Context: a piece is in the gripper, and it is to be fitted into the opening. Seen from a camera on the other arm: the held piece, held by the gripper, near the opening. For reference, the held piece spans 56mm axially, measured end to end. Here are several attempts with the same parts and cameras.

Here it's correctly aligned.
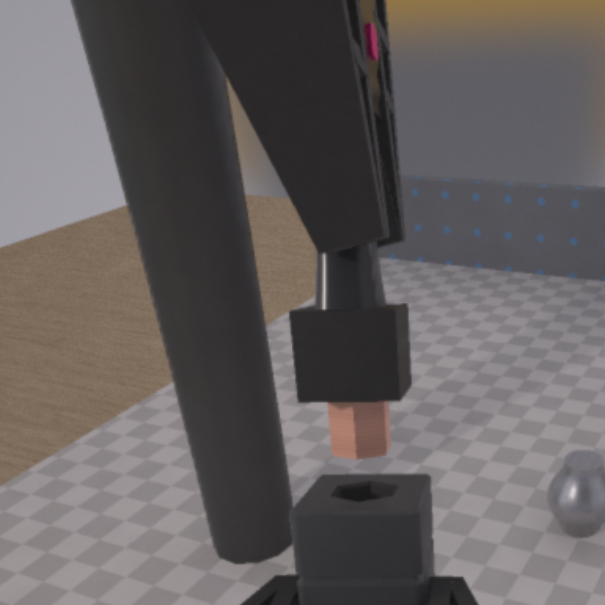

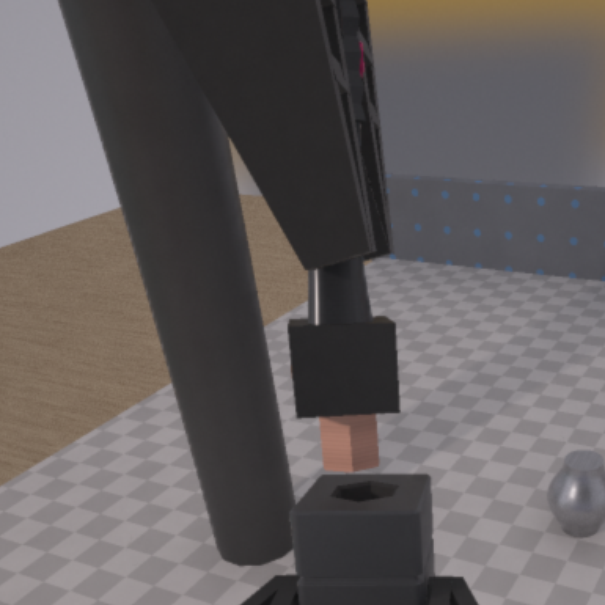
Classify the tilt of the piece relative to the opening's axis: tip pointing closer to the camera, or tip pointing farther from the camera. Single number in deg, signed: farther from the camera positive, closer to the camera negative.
0
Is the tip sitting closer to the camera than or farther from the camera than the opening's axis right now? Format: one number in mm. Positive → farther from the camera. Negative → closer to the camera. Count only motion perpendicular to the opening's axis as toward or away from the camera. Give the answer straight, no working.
-0.2
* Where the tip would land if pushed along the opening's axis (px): [353, 492]
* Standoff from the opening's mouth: 3.9 mm

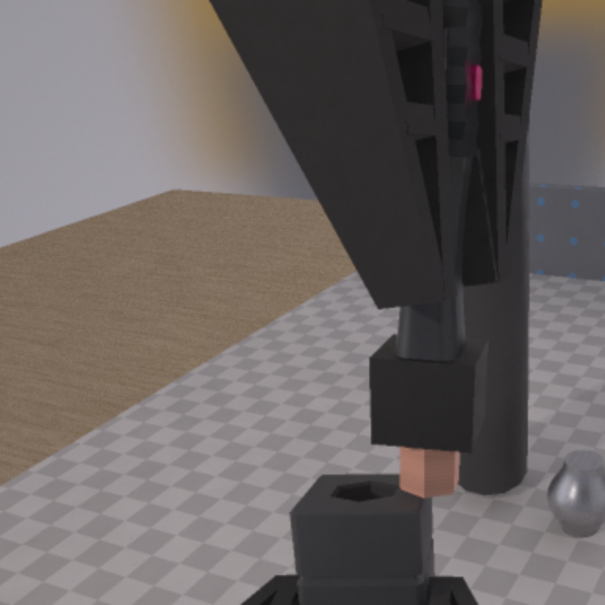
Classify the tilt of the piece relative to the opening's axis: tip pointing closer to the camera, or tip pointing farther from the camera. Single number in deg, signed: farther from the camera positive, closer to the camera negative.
+8
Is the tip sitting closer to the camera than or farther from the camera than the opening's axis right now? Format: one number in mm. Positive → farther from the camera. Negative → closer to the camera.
-1.4
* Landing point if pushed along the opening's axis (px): [430, 490]
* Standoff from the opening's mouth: 0.7 mm

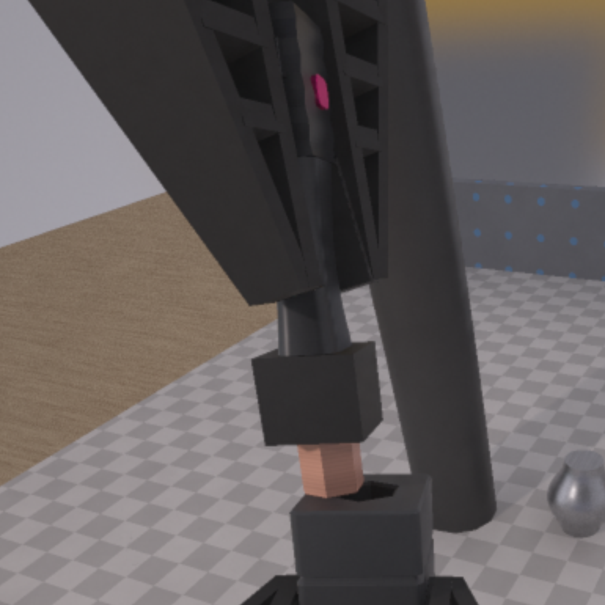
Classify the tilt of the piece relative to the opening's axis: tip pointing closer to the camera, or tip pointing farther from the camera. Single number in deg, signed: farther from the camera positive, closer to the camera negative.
+1
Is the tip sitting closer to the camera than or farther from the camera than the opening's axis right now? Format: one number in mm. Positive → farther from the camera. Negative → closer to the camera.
+1.0
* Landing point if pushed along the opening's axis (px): [334, 490]
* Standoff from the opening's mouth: 0.3 mm

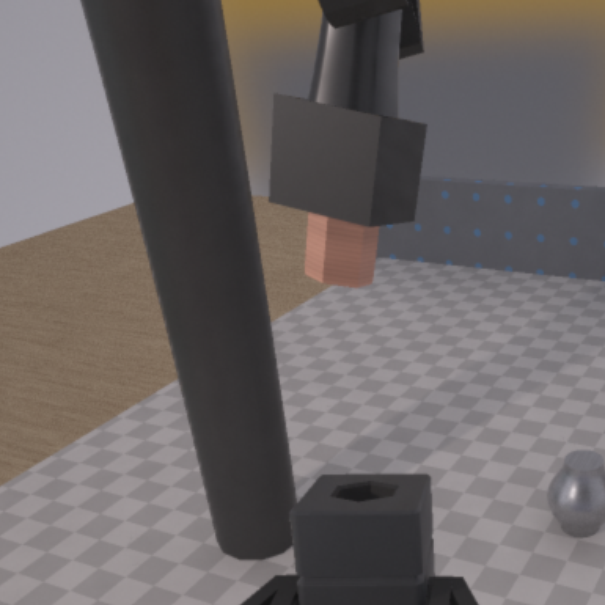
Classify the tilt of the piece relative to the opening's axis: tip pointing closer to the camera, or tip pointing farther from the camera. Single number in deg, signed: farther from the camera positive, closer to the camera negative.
+11
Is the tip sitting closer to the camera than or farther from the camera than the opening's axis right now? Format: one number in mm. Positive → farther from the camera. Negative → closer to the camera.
+0.3
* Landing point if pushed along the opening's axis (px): [355, 490]
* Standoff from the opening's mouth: 28.2 mm

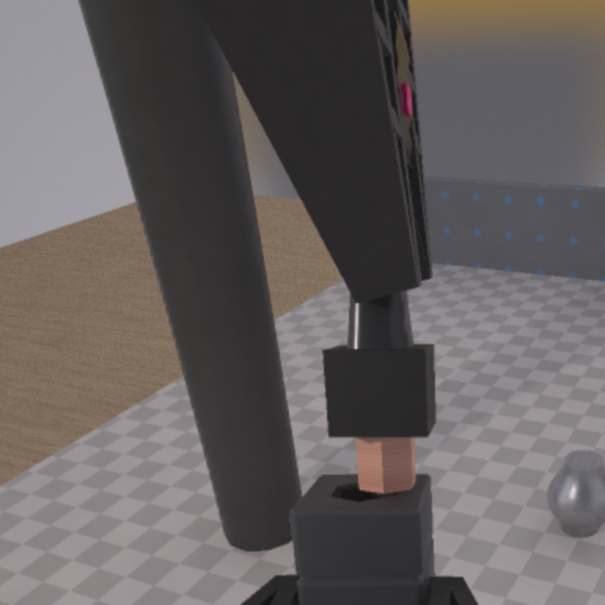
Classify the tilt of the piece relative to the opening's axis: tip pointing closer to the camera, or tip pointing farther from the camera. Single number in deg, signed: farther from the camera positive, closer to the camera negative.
-3
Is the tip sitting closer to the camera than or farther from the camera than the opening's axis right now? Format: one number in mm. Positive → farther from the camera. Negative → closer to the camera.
+0.4
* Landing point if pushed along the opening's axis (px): [388, 488]
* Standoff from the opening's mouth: 0.4 mm

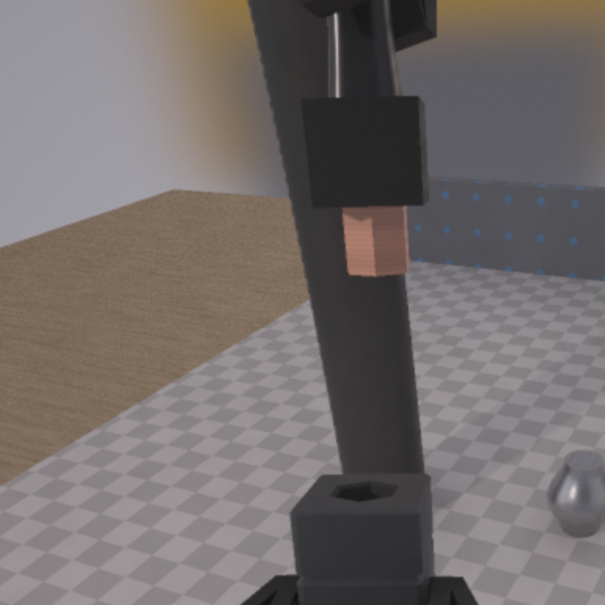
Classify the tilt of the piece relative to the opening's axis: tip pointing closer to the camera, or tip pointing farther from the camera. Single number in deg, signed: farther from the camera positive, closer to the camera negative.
+7
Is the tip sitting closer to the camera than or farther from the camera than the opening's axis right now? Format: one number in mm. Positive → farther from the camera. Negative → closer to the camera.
+1.5
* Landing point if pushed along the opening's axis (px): [392, 486]
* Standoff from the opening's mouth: 29.0 mm

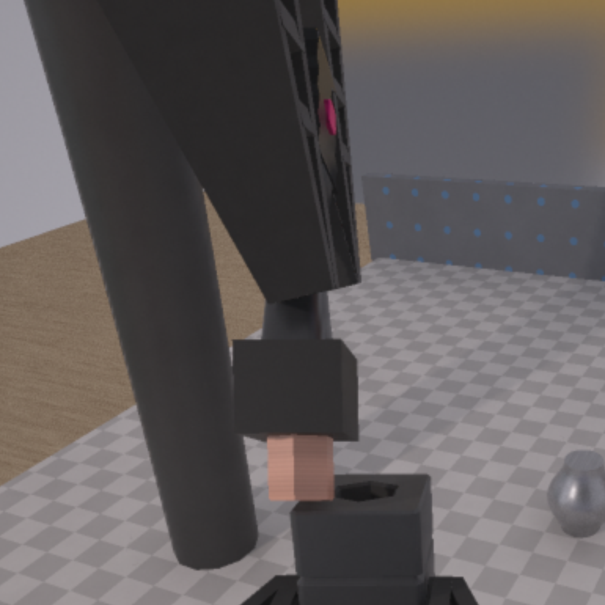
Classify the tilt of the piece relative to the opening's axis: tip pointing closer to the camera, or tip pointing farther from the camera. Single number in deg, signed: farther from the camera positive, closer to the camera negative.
-17
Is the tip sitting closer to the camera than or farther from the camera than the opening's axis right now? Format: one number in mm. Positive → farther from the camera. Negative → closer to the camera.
-6.9
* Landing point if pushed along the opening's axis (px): [303, 510]
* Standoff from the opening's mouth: 1.4 mm
